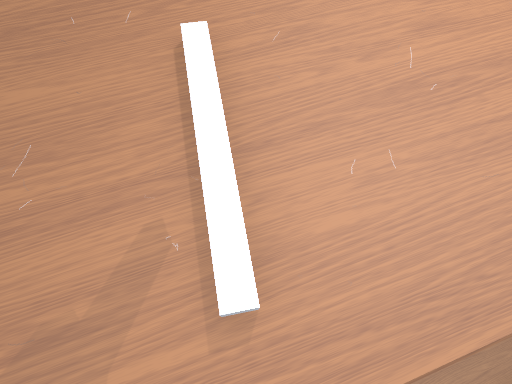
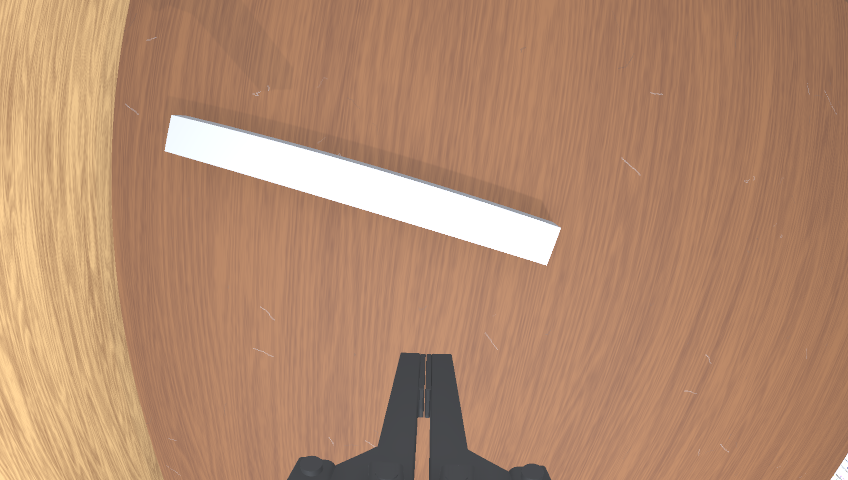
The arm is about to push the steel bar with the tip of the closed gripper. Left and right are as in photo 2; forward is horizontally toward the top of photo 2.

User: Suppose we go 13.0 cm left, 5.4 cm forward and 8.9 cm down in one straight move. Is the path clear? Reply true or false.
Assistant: true
